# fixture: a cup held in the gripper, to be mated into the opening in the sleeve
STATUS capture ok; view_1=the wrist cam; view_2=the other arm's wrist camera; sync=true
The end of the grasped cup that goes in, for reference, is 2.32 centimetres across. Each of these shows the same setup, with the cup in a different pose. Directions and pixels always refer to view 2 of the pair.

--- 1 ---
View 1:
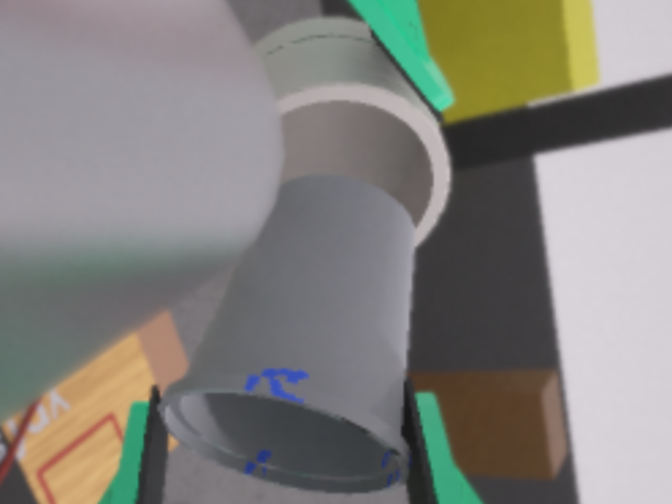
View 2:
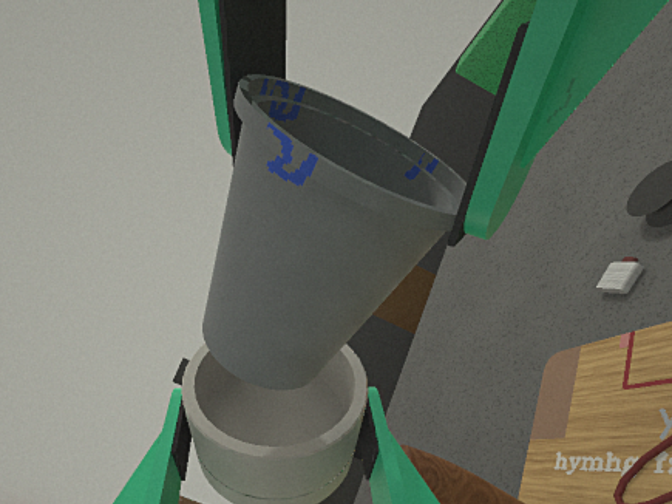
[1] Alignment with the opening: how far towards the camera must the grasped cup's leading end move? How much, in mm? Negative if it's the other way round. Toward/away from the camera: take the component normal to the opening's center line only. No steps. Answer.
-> -2
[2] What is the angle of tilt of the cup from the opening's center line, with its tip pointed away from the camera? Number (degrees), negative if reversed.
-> -1
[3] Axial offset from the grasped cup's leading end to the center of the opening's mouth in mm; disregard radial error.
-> 13 mm

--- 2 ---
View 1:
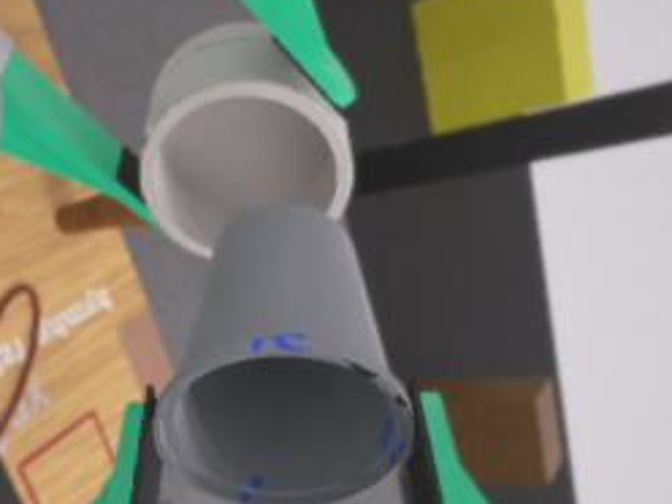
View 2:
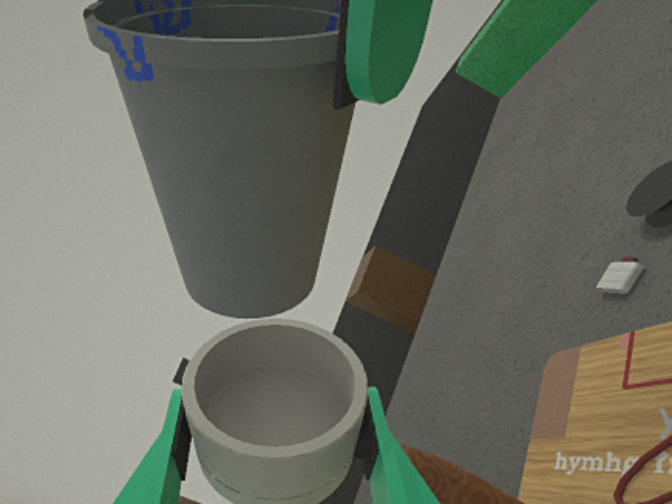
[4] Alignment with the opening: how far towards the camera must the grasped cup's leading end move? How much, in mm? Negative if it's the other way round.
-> +5
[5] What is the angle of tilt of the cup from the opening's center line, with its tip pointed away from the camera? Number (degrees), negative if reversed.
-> +2
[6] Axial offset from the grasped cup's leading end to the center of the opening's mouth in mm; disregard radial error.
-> 22 mm
